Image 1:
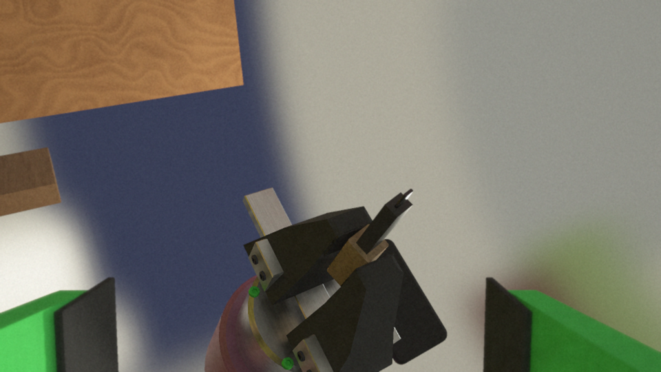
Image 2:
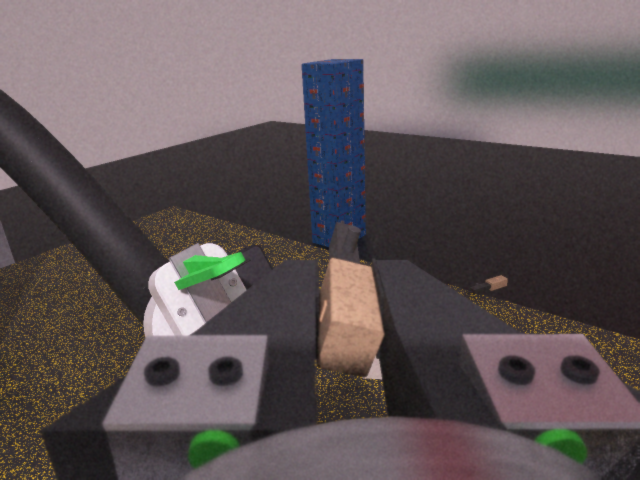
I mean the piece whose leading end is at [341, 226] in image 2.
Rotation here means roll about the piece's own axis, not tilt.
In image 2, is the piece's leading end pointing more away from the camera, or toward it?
away
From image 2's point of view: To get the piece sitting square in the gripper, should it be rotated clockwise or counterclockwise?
counterclockwise
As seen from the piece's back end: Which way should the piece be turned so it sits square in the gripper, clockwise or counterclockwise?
counterclockwise
